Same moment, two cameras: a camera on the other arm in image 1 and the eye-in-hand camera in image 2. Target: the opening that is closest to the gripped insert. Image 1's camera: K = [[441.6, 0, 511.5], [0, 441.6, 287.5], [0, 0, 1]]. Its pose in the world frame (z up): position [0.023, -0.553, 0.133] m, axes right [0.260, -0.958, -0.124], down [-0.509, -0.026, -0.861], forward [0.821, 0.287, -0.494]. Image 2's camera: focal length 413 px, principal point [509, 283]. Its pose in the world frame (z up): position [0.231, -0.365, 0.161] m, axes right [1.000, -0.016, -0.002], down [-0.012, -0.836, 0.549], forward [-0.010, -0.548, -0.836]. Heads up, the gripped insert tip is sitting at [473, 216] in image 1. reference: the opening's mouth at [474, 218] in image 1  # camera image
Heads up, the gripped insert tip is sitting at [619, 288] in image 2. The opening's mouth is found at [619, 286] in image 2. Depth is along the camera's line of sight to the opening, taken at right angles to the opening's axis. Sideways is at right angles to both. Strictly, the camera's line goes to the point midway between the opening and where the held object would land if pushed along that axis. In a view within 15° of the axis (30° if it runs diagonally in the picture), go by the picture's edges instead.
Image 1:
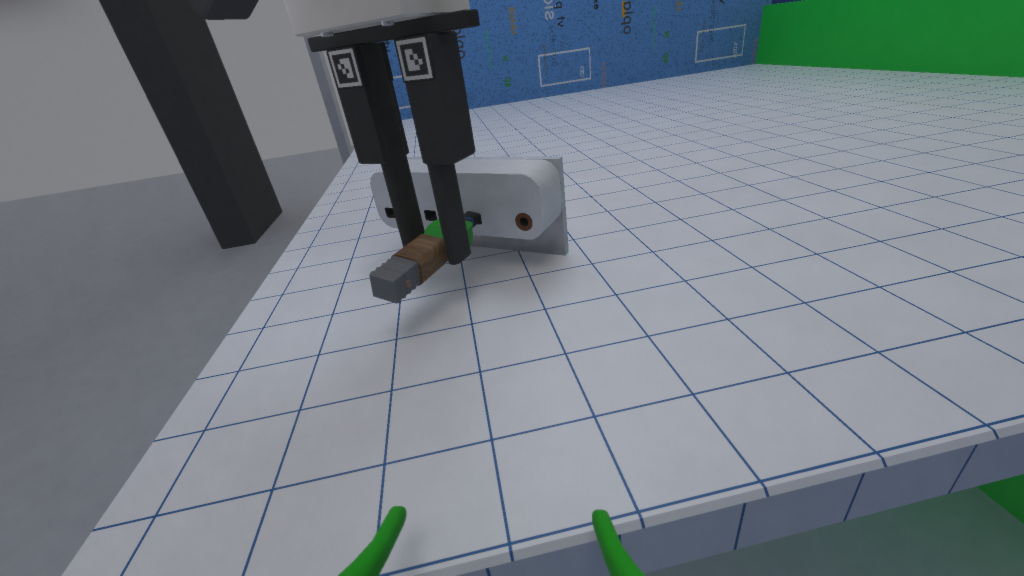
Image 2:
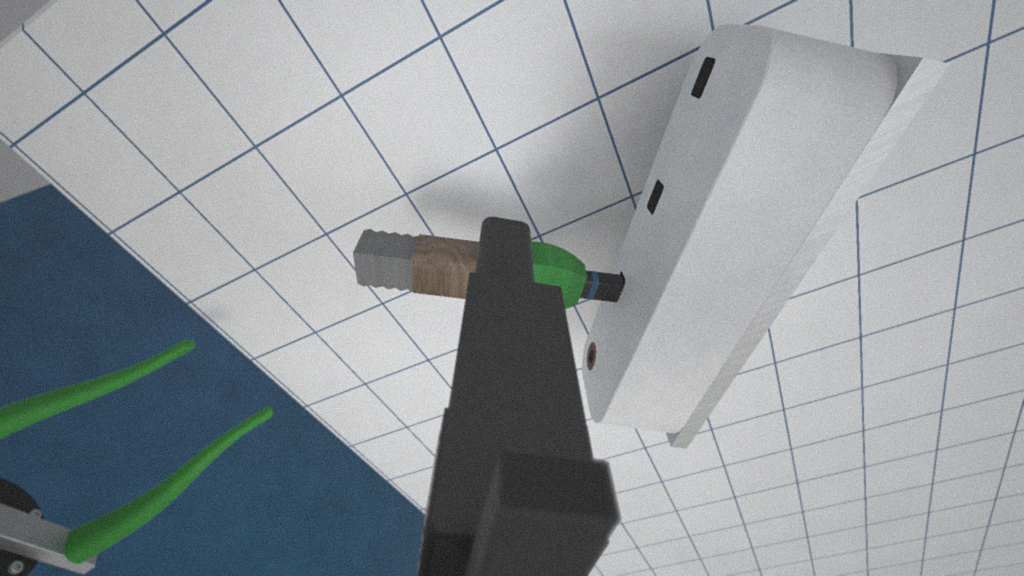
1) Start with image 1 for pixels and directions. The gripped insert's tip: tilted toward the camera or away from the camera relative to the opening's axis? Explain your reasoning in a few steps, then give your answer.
If it were straight, the gripped insert would be seen about 39° from end-on
It's seen about 37° from end-on
Its tail end leans 39 - 37 = 2° toward the camera, so its tip points away from the camera
Final answer: Away

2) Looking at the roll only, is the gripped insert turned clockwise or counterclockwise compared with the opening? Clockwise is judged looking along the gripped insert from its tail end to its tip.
Clockwise

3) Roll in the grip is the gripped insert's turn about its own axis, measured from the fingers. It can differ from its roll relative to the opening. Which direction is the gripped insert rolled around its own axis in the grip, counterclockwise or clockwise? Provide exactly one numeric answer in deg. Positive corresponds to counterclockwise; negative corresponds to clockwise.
-10

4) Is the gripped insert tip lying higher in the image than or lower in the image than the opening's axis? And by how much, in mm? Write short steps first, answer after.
Tip at [473, 216], opening at [474, 218]
Gap along the axis ≈ 0.3 mm
Pushed straight in, it lands at [474, 216]
Its miss has a component of 2.2 px up in the image
Scale that way ≈ 1.6 px/mm
Offset = 2.2 / 1.6 = 1.4 mm
Final answer: Higher, 1.4 mm

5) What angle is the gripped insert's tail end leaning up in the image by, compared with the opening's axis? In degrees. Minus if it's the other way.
-2

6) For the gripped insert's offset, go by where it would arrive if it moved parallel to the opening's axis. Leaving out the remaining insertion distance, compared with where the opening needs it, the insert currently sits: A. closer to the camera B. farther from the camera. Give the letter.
A

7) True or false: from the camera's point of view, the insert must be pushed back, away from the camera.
True

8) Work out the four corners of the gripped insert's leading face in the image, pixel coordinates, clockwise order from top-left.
[467, 210], [479, 213], [479, 222], [468, 219]

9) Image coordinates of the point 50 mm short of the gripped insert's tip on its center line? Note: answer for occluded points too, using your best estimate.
[430, 250]

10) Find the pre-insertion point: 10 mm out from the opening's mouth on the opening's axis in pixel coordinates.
[466, 224]

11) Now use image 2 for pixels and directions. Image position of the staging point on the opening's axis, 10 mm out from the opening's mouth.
[592, 282]

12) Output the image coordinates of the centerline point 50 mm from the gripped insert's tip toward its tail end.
[481, 271]

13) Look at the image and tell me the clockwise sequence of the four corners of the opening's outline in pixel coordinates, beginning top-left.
[621, 269], [626, 280], [617, 303], [612, 291]

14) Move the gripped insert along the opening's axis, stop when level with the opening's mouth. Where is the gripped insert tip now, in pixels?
[620, 288]
